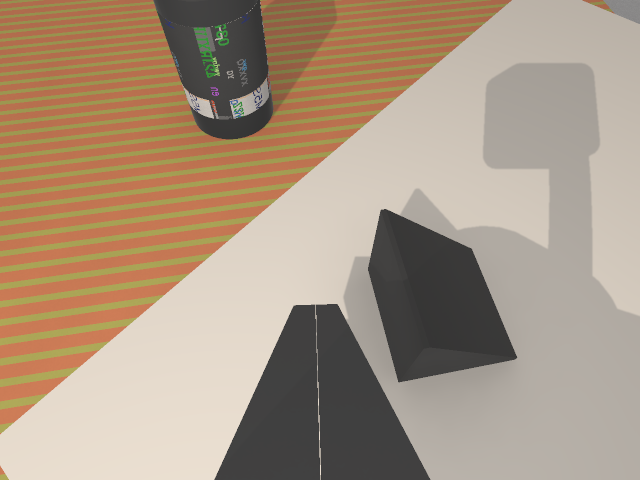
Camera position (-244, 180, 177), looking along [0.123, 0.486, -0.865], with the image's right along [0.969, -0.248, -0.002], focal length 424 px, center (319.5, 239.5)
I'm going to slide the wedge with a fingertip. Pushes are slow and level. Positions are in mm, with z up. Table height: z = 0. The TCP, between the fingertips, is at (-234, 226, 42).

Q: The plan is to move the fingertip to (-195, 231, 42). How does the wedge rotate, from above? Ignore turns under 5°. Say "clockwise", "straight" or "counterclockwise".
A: straight

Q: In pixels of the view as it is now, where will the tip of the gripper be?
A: (420, 281)

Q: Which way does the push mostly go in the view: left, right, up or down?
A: right

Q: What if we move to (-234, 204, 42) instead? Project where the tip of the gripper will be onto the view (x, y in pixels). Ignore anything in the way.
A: (333, 388)

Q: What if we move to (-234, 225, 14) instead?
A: (317, 347)

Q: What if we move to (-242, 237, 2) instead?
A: (292, 332)

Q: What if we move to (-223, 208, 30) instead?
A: (362, 376)

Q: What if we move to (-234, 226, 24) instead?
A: (316, 338)

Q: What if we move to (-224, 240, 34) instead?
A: (333, 287)

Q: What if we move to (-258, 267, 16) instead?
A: (238, 267)
